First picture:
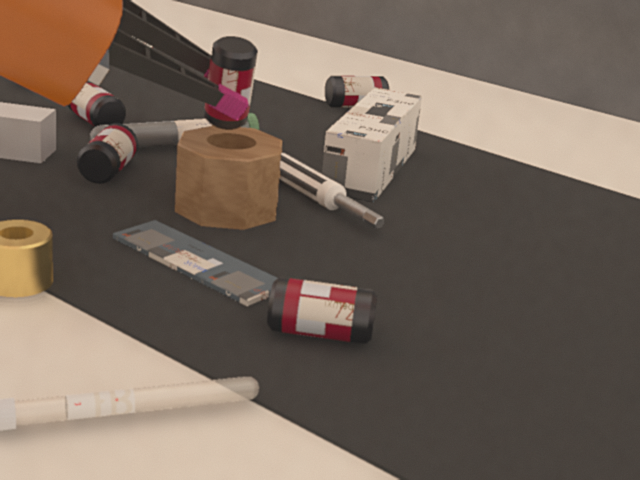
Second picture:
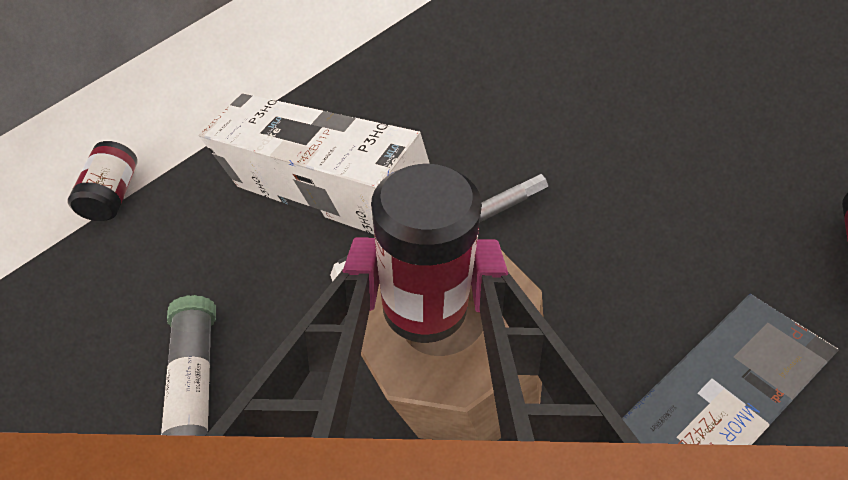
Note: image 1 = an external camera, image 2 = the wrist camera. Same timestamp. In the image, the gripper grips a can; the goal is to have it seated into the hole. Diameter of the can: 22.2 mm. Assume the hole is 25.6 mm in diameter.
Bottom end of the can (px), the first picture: (225, 120)
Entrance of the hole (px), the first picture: (231, 141)
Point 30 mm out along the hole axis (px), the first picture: (235, 84)
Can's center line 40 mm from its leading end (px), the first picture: (235, 49)
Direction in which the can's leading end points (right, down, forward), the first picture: [-0.18, 0.79, 0.59]
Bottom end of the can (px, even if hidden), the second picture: (424, 308)
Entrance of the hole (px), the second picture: (442, 313)
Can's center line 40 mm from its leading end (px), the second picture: (426, 204)
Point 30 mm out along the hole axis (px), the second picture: (418, 253)
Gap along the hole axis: 9.9 mm
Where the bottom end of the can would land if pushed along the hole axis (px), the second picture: (432, 325)
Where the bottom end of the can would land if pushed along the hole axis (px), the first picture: (224, 139)

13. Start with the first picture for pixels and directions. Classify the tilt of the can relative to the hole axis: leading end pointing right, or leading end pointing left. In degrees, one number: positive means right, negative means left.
-4

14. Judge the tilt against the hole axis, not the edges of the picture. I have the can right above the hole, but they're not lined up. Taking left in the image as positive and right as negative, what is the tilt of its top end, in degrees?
-4°

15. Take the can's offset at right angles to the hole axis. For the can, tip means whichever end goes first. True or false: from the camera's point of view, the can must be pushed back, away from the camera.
False

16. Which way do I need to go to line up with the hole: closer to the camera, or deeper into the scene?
Closer to the camera.

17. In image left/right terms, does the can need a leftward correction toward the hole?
No

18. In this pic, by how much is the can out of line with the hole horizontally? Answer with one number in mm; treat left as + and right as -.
+3.9 mm

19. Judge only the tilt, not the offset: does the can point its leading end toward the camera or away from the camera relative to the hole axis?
Away
